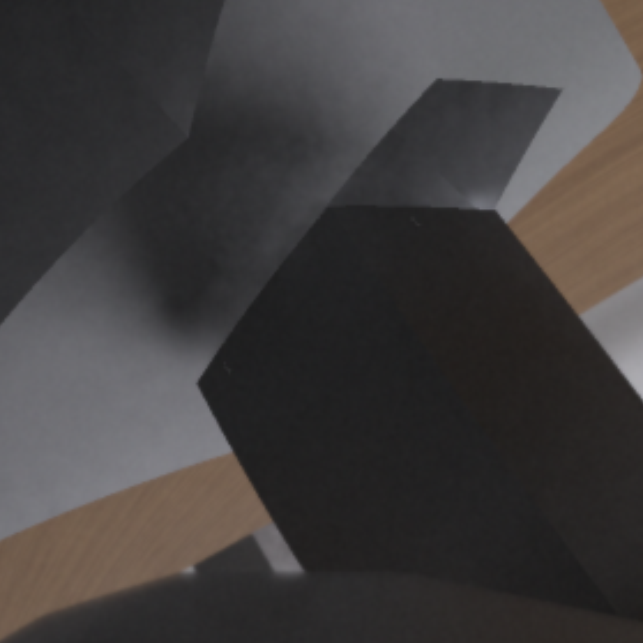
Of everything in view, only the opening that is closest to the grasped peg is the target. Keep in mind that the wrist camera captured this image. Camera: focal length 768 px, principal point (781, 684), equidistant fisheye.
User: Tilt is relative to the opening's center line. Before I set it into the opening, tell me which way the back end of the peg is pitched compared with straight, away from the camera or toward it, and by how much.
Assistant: Toward the camera by 10.7°
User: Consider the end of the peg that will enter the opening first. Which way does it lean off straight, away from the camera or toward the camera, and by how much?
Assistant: Away from the camera, 10.7°
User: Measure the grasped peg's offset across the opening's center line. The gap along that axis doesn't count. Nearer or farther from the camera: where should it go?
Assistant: farther
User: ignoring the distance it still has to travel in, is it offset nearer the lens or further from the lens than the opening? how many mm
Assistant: nearer the lens, 5.4 mm
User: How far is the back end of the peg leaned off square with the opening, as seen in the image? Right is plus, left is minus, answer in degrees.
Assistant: -7.4°
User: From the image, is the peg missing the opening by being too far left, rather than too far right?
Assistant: Yes
